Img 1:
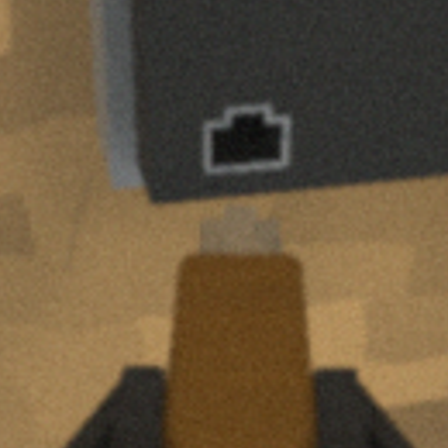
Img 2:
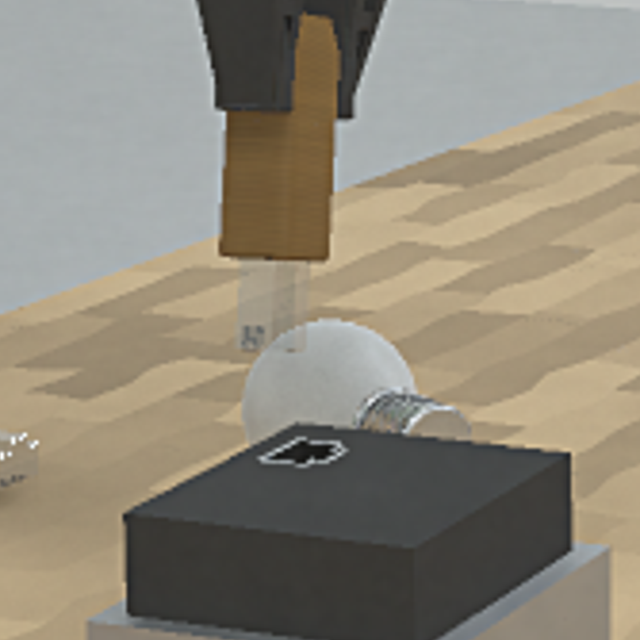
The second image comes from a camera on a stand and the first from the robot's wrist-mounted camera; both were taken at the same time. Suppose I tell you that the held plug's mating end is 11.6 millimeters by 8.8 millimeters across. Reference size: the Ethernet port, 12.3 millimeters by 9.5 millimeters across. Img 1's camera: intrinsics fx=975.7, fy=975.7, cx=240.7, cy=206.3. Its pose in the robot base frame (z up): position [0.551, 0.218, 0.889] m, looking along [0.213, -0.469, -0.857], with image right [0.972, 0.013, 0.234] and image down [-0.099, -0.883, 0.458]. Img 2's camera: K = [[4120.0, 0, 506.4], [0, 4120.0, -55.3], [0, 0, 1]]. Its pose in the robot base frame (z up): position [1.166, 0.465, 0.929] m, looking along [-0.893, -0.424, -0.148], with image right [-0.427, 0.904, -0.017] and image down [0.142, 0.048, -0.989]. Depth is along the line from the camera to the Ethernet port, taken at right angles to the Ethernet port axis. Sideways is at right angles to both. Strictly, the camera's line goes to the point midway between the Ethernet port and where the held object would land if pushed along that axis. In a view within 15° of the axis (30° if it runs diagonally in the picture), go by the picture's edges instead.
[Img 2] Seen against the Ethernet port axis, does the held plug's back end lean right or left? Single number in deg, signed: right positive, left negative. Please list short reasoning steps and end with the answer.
Tip at [269, 350]
30 mm back along its center line: [278, 169]
If it were straight, that would be at [264, 173]
The difference has a component of 14.1 px right
At about 6.05 px/mm, that's 14.1 / 6.05 = 2.3 mm
Its back end leans asin(2.3 / 30) = 4° that way, so its tip points left
Answer: 4
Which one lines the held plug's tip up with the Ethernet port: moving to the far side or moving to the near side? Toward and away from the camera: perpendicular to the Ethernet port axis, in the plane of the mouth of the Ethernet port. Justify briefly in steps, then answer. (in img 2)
Img 2: tip at [269, 350], Ethernet port at [301, 452]
Img 1: tip at [240, 235], Ethernet port at [247, 144]
Let g be the gap along the axis, d the offset away from img 2's camera, and s the offset to the right in img 2
s ≈ -4.9 mm
In img 2 it looks 16.9 mm out along the axis: 0.96 g + 0.27 d = 16.9
In img 1 it looks -8.1 mm across the axis (right is positive): -1.0 d = -8.1
Solving: g = 15.3 mm, d = 8.1 mm
Answer: Near side
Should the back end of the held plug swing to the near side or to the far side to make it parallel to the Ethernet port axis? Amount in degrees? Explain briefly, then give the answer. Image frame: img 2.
If it were straight, the held plug would be seen about 76° from end-on
It's seen about 89° from end-on
Its back end leans 89 - 76 = 13° to the far side, so its tip points to the near side
Answer: Near side, 13°
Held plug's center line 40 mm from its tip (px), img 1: [239, 413]
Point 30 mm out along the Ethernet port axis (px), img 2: [297, 274]
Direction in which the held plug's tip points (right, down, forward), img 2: [-0.05, 1.00, -0.08]
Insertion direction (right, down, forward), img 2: [0.02, 0.99, 0.15]
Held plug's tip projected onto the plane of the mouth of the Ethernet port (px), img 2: [271, 440]
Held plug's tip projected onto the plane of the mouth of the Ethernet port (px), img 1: [219, 191]
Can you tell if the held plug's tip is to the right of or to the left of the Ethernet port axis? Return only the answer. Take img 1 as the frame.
Left
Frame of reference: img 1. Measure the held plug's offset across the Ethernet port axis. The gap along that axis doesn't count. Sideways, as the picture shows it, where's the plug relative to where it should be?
Too far left
